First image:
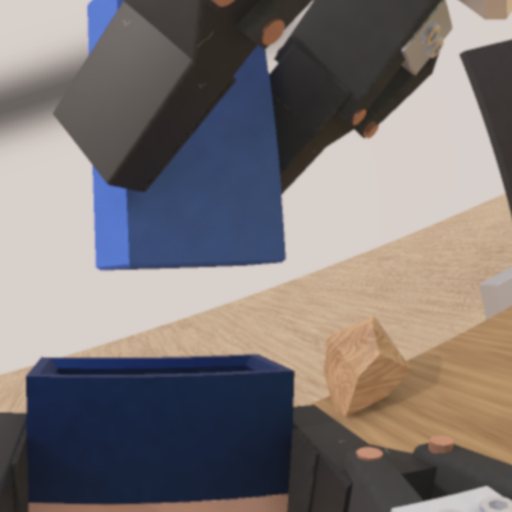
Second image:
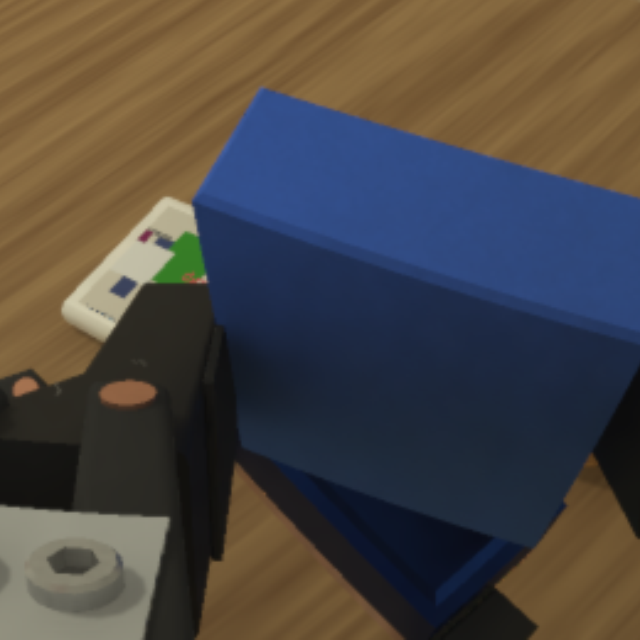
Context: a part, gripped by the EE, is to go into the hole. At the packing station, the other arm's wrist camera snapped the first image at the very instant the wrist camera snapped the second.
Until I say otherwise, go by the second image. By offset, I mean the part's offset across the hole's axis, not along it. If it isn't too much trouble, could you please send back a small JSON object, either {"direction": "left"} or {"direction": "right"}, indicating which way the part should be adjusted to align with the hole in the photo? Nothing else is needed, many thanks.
{"direction": "left"}
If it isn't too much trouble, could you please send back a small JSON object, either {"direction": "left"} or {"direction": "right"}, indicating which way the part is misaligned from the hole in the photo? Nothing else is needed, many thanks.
{"direction": "right"}
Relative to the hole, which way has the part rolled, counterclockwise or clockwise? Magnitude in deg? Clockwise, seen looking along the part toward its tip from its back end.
Counterclockwise, 26°
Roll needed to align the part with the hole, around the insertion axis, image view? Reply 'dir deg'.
cw 26
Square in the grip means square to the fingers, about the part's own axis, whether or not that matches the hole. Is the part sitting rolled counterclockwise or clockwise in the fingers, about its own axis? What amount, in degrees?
Clockwise, 24°
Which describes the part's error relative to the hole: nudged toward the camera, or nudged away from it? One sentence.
It's nudged toward the camera.
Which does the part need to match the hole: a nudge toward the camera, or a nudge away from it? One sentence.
It needs a nudge away from the camera.
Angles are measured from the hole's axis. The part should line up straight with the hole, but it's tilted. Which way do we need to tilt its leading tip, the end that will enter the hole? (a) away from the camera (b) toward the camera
a
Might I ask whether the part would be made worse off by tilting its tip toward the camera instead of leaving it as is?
Yes
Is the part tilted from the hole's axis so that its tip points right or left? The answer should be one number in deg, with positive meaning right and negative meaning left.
1
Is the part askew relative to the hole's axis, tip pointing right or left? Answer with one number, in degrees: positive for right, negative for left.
1
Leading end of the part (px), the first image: (195, 267)
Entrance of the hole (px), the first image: (156, 365)
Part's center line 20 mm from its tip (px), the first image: (190, 172)
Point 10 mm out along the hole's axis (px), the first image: (157, 319)
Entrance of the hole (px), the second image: (380, 447)
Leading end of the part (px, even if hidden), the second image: (404, 456)
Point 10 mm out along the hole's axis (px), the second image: (383, 425)
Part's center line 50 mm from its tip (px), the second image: (432, 265)
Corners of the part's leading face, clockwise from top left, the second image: (288, 369), (558, 459), (529, 543), (249, 446)
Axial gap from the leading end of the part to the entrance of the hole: 21.1 mm
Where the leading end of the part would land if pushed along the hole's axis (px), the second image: (394, 500)
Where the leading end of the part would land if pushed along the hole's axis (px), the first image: (195, 367)
